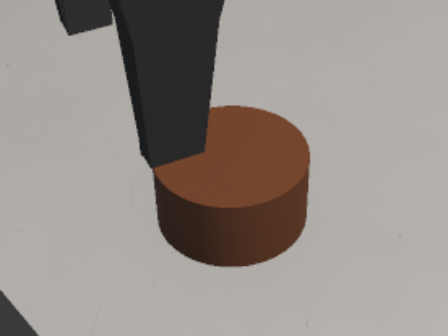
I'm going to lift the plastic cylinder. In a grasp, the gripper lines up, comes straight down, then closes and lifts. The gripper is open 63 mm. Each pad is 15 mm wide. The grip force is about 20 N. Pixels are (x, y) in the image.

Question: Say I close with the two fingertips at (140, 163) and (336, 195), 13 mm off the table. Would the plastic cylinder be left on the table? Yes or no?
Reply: No
